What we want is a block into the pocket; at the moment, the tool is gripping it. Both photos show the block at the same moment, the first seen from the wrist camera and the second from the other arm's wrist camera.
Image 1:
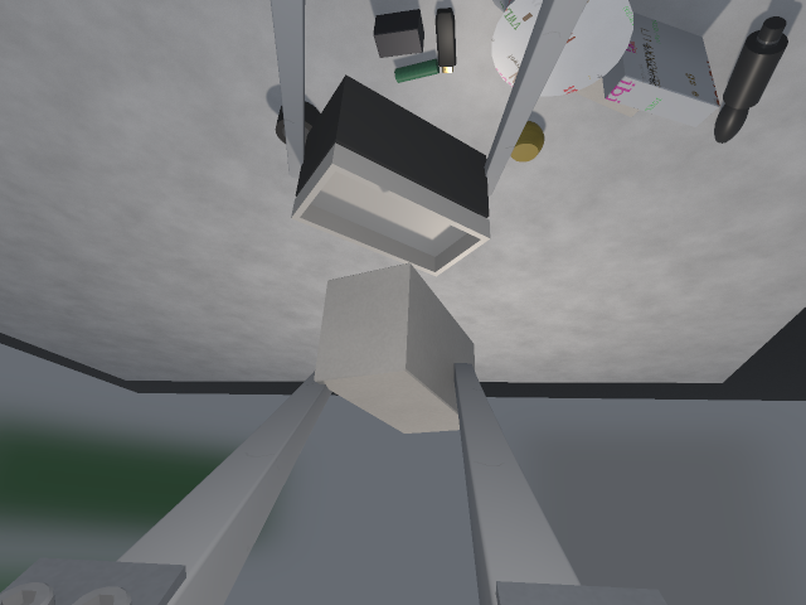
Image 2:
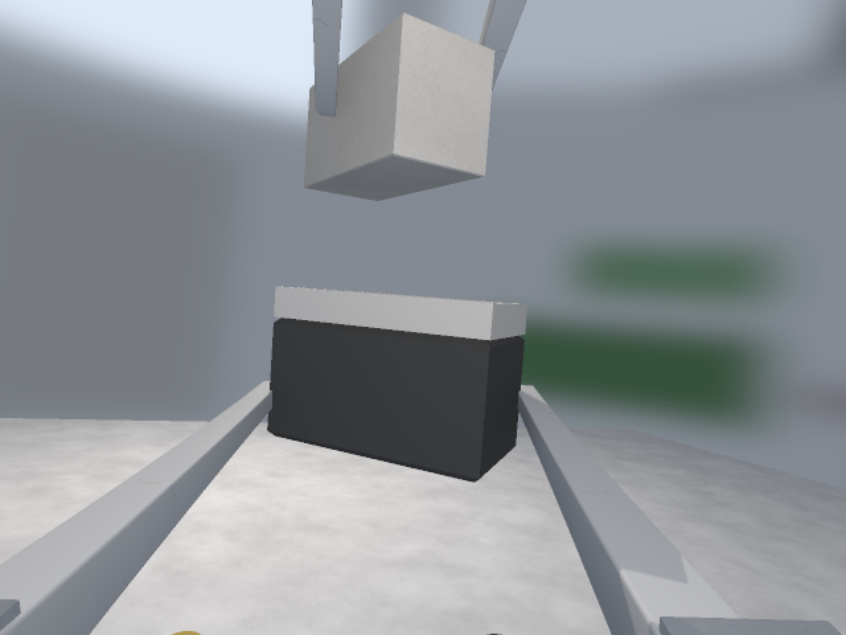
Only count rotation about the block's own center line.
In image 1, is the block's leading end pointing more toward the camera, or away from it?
Away
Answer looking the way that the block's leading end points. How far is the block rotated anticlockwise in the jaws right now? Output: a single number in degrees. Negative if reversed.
22.5
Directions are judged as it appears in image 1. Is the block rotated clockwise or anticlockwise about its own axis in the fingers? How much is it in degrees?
22.5° anticlockwise
